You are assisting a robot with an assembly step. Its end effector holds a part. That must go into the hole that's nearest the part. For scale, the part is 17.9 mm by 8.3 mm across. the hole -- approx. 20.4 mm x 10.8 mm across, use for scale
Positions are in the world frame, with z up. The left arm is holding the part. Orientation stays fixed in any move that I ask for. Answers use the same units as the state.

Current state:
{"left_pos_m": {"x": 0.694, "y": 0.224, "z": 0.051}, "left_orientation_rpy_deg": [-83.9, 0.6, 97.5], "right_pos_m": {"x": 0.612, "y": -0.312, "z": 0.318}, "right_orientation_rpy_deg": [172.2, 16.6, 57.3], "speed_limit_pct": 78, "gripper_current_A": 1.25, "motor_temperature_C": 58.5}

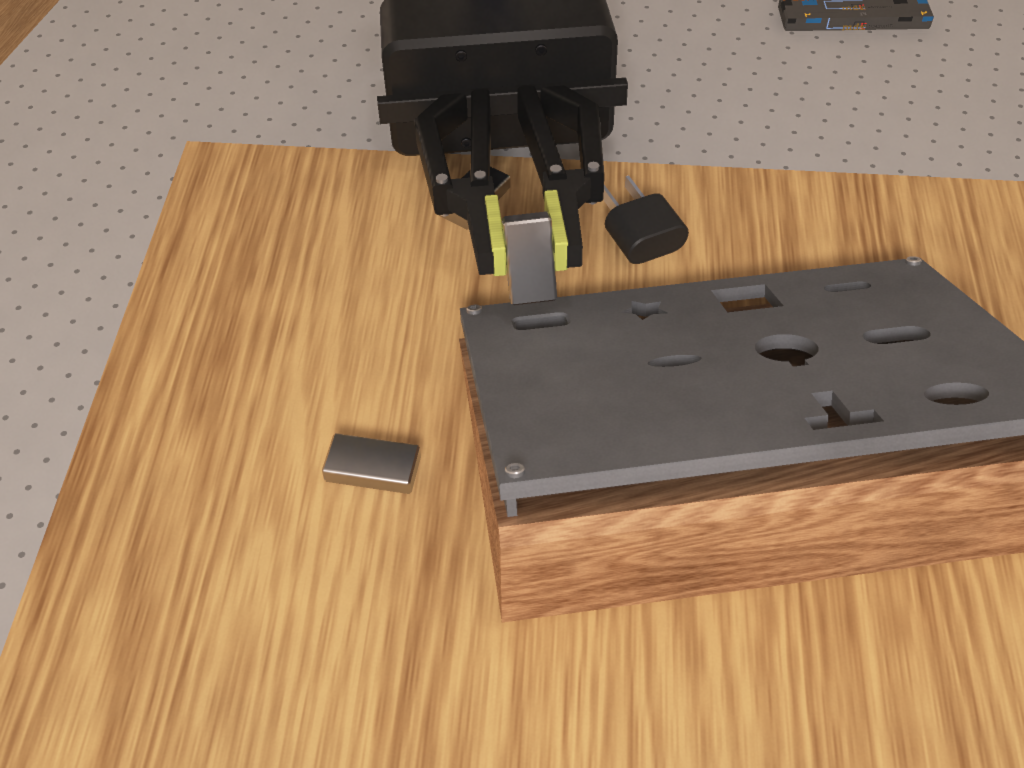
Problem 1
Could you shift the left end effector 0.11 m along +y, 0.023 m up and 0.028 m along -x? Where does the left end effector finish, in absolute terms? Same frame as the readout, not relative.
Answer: {"x": 0.666, "y": 0.334, "z": 0.074}
